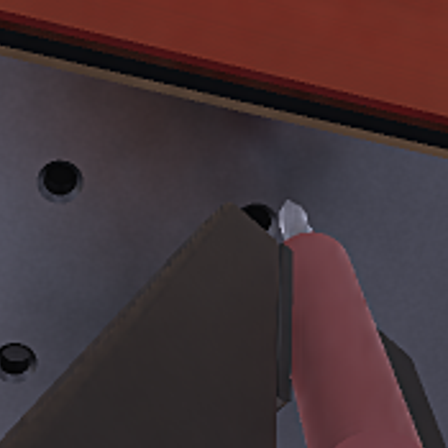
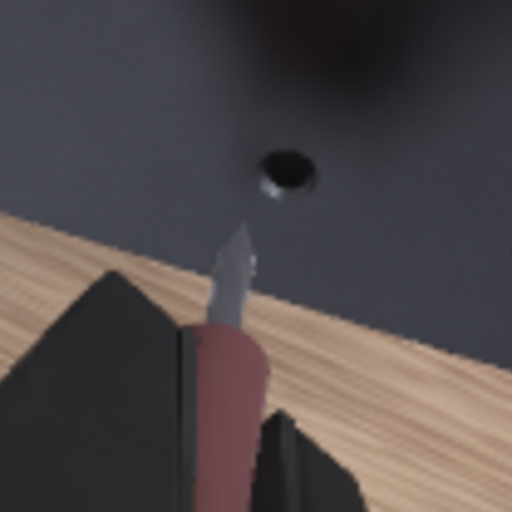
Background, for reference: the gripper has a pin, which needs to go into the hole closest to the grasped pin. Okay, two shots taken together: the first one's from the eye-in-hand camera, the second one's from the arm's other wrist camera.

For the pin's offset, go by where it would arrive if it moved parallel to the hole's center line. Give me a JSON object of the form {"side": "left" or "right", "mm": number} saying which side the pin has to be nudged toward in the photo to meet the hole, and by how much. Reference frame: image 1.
{"side": "left", "mm": 4.4}
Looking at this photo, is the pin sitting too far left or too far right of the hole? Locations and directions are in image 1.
It's sitting too far right.
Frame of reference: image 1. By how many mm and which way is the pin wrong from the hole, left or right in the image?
4.4 mm right
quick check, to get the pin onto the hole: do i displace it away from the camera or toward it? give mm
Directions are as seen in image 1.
away from the camera, 2.8 mm
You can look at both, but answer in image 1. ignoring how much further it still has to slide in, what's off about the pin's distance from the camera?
it's too close
